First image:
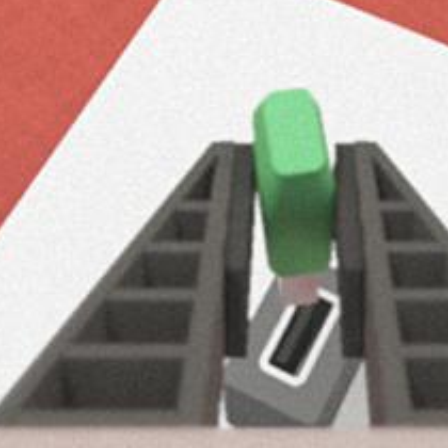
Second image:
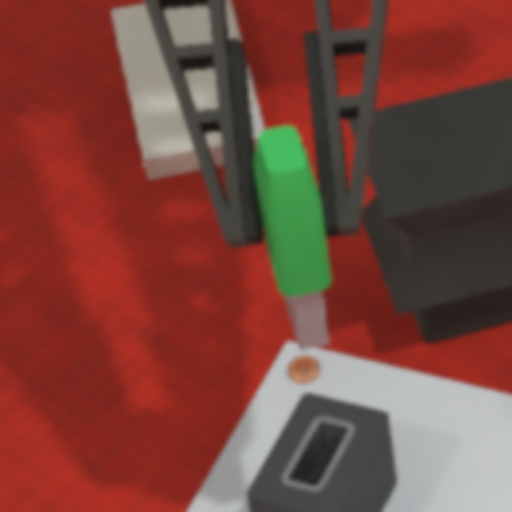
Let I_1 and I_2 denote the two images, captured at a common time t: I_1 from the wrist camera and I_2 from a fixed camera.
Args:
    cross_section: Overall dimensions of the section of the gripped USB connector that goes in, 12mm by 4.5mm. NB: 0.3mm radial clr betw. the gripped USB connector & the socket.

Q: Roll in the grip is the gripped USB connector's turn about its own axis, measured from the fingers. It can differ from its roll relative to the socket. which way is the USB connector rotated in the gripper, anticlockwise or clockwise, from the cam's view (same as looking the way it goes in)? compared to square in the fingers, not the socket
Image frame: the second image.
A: anticlockwise
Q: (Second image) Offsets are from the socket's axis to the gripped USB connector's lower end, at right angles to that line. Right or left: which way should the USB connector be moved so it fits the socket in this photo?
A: left
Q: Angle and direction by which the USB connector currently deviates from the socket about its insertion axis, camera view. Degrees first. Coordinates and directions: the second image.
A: 35° counterclockwise
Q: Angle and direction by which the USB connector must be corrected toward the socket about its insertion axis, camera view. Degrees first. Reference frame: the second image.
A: 35° clockwise
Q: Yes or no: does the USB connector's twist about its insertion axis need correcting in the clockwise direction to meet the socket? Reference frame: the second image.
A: Yes
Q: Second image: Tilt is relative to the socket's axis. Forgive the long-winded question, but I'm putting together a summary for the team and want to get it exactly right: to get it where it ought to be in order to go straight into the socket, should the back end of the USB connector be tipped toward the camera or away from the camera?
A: Toward
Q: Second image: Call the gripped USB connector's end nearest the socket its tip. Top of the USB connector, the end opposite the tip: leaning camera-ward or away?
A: Away
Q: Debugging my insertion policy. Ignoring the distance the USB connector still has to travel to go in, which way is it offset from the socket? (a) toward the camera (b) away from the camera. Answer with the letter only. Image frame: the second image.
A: b
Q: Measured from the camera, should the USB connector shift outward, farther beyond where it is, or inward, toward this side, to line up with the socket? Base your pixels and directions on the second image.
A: Inward
